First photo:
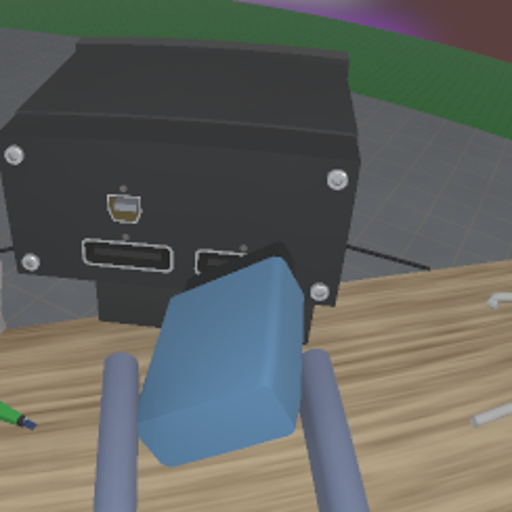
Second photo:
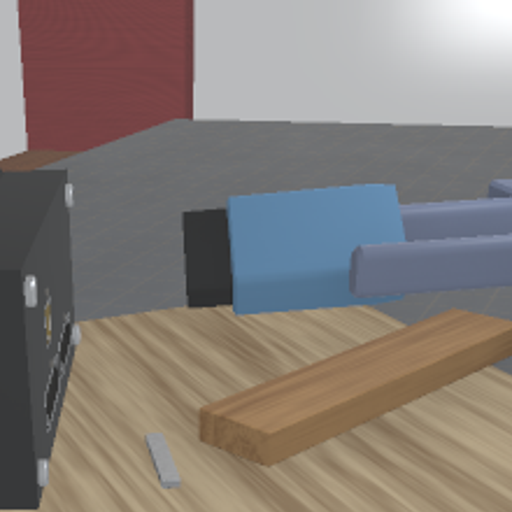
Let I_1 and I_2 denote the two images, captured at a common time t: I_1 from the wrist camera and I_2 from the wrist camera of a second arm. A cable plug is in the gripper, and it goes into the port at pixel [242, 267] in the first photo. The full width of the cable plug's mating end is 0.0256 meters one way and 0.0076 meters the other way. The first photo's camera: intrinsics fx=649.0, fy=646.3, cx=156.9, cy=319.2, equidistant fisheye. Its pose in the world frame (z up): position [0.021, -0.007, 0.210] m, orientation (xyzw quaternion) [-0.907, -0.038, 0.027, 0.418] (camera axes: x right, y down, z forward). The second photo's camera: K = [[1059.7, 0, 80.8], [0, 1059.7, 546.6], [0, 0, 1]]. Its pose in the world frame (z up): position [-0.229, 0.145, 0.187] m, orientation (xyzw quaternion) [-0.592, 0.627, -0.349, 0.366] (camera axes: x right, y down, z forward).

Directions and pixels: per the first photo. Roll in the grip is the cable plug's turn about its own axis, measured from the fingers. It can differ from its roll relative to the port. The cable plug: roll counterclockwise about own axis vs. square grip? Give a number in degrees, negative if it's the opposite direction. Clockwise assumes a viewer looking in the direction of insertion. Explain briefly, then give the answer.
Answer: Across its tip, its midline runs from (193,291) to (290,252)
Square in the fingers, that would run from (185,267) to (295,277)
So it's rolled about 31° counterclockwise
So: 31
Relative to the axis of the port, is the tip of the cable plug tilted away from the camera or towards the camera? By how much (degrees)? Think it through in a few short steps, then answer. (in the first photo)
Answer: If it were straight, the cable plug would be seen about 36° from end-on
It's seen about 33° from end-on
Its rear end leans 36 - 33 = 3° towards the camera, so its tip points away from the camera
So: Away, 3 degrees
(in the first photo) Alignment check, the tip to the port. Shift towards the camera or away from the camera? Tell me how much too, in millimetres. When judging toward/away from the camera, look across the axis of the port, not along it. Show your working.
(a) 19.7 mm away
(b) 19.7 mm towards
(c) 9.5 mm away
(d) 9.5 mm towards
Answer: The first photo: tip at (240,272), port at (242,267)
The second photo: tip at (184,259), port at (65,343)
Let g be the gap along the axis, d the offset away from the first photo's camera, and s the offset to the right in the first photo
s ≈ -0.3 mm
In the first photo it looks 1.3 mm out along the axis: 0.58 g + 0.81 d = 1.3
In the second photo it looks 29.3 mm out along the axis: 1.0 g + 0.02 d + 0.09 s = 29.3
Solving: g = 29.7 mm, d = -19.7 mm
So: a
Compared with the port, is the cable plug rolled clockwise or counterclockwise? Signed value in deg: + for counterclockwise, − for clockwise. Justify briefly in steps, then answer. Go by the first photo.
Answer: Across its tip, its midline runs from (193,291) to (290,252)
Matched to the port, that would run from (185,266) to (295,278)
So it's rolled about 32° counterclockwise
So: 32
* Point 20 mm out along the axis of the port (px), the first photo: (235,310)
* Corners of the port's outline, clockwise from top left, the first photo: (197,251), (288,260), (285,282), (197,273)
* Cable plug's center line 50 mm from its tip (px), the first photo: (212,428)
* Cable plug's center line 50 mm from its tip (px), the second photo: (397,241)
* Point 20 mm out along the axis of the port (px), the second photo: (144,341)
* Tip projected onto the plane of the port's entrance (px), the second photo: (61,263)
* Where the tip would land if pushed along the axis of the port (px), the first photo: (250,207)
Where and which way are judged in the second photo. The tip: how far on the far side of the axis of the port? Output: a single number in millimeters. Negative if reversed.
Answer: -4.6
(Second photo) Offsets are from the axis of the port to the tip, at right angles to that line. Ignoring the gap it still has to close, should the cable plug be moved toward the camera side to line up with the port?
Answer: No
